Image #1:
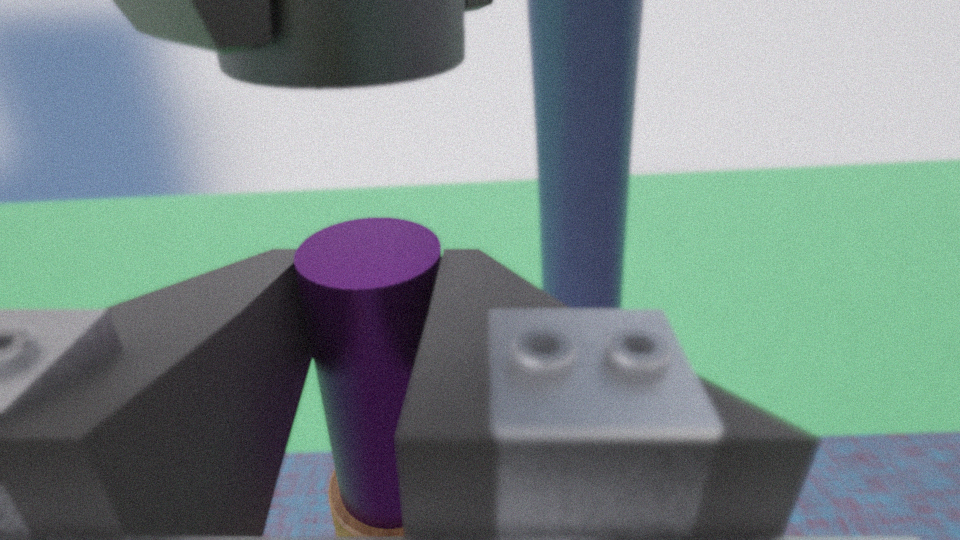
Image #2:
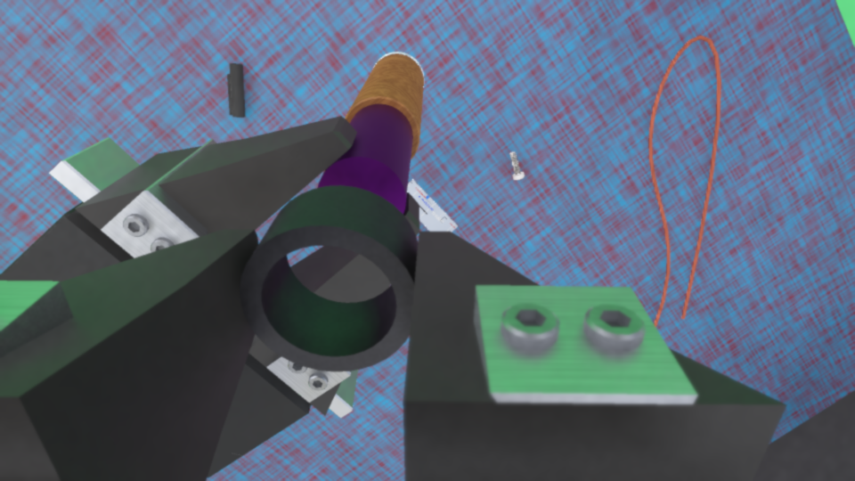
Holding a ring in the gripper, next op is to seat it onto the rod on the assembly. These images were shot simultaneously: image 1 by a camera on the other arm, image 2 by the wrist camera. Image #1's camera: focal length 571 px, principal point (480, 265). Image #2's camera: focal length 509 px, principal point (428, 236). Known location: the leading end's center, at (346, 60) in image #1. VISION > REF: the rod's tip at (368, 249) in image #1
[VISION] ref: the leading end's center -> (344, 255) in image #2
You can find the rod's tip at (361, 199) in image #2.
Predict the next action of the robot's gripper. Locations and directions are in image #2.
It's lined up and straight, so slide it straight on.
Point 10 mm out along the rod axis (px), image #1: (362, 191)
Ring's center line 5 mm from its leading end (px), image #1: (342, 19)
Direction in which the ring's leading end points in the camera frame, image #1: [0.00, 0.85, 0.52]
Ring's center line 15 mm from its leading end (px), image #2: (331, 296)
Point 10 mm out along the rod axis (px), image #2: (356, 216)
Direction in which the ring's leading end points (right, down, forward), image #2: [0.01, -0.47, 0.88]
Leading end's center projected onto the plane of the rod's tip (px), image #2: (361, 199)
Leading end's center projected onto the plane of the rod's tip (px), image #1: (368, 249)
